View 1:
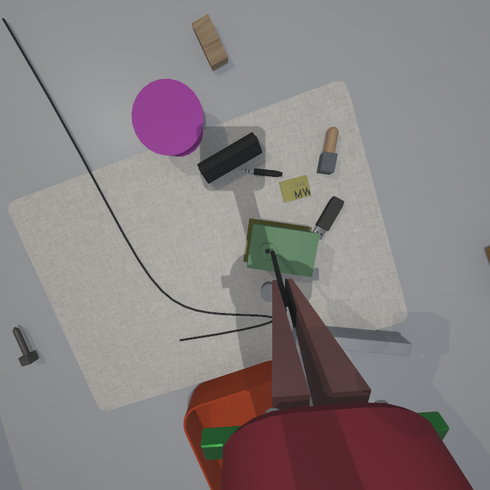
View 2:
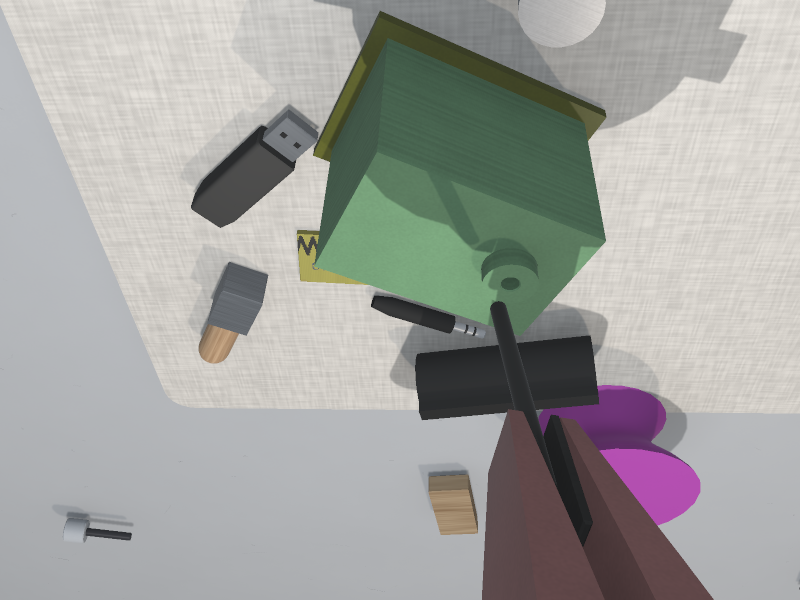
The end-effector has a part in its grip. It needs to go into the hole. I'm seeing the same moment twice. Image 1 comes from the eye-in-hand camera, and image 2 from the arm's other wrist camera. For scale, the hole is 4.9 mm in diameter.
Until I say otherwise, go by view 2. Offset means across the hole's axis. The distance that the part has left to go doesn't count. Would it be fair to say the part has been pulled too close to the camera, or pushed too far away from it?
pulled

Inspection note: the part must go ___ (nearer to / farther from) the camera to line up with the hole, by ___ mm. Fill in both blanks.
Farther from, 1.1 mm

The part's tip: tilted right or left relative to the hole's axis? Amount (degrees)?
left, 6°

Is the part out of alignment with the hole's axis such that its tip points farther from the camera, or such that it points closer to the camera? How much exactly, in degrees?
farther, 20°

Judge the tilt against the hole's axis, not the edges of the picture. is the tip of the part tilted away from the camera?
yes

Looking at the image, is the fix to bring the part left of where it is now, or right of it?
The fix is to bring it right.

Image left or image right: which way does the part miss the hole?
Image left

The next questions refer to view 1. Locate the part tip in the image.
(272, 252)

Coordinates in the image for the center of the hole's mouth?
(267, 251)

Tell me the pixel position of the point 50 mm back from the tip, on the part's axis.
(281, 286)

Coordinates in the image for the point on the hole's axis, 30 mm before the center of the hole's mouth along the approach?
(270, 256)

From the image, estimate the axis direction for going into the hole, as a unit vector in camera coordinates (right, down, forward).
[0.02, -0.13, 0.99]

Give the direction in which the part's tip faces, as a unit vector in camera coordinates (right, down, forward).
[-0.02, -0.47, 0.88]

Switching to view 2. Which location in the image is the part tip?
(498, 308)

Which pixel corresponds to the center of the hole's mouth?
(510, 284)

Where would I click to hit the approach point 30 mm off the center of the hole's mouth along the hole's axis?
(516, 376)

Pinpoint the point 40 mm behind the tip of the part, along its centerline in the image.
(521, 397)

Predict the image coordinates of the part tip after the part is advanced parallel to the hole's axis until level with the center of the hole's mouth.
(496, 282)

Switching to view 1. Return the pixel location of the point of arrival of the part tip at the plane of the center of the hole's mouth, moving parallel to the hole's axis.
(271, 250)

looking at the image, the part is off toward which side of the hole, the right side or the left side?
the right side

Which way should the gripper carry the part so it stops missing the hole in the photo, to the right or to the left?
It should carry it to the left.
